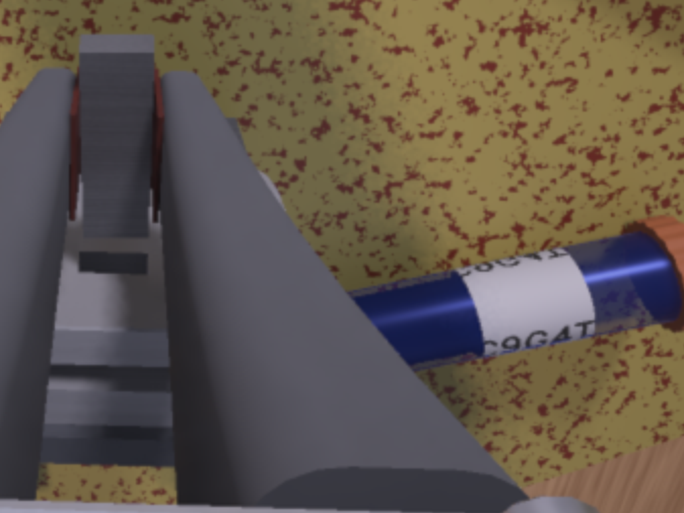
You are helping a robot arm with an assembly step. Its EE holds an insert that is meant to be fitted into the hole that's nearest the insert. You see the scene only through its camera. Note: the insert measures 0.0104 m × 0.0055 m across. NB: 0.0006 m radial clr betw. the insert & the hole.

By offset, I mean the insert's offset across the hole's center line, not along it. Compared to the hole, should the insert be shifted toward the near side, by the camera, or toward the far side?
Toward the far side, 1.2 mm.
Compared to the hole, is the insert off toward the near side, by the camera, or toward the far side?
Toward the near side, 1.2 mm.
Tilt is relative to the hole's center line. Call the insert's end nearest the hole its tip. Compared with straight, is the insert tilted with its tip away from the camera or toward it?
It's tilted with its tip away from the camera.
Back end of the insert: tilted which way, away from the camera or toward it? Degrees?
Toward the camera, 10°
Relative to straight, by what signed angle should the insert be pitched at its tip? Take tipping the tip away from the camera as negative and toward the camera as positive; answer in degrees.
+10°
